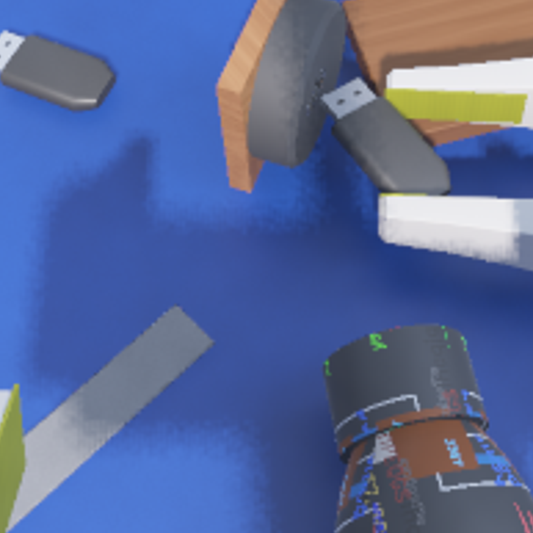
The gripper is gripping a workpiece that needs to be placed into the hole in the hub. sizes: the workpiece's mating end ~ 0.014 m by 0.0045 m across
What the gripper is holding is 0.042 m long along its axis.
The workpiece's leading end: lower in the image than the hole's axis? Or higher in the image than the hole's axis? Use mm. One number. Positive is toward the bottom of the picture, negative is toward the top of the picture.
-2.1
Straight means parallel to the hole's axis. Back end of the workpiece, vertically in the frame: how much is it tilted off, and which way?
31°, down
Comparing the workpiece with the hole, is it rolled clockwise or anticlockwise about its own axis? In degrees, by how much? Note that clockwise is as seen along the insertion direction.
Clockwise, 8 deg
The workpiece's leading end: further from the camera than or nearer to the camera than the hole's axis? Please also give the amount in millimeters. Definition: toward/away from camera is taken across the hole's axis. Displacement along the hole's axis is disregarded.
Can't tell exactly from this view: somewhere between 2.0 mm nearer and 16.0 mm further. I'd look again from closer, or from another side.
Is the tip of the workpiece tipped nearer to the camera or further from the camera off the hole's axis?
Further
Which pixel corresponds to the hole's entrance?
(315, 93)
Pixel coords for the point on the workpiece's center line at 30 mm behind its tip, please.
(404, 168)
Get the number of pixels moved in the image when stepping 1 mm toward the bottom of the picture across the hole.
3.5
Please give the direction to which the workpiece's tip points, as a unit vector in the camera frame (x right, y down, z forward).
[-0.59, -0.69, 0.41]
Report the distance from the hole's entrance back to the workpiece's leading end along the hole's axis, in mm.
5.7 mm
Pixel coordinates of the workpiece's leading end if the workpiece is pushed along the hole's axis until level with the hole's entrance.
(319, 86)
